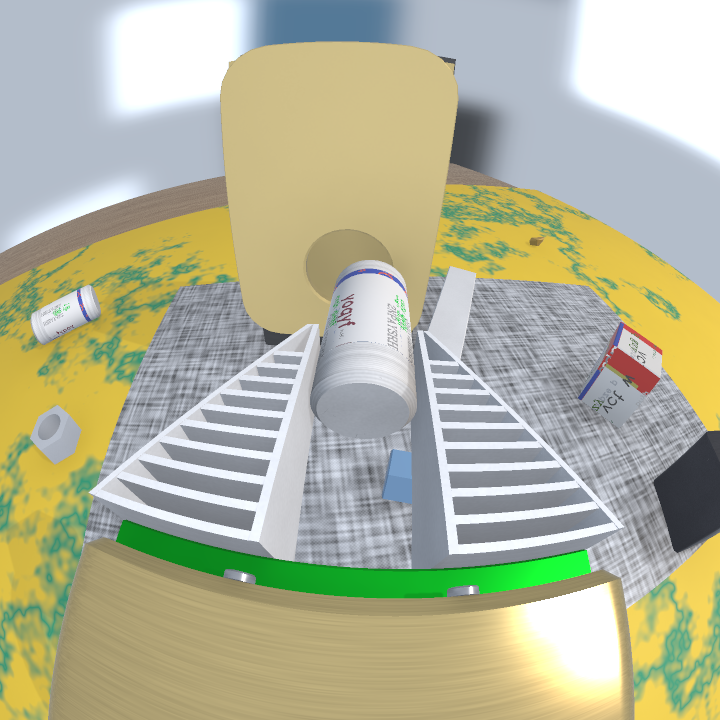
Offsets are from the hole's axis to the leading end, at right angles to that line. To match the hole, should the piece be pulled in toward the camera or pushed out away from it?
Pulled in

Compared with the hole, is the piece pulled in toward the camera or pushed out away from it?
Pushed out

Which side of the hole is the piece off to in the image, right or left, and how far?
Right, 9.5 mm
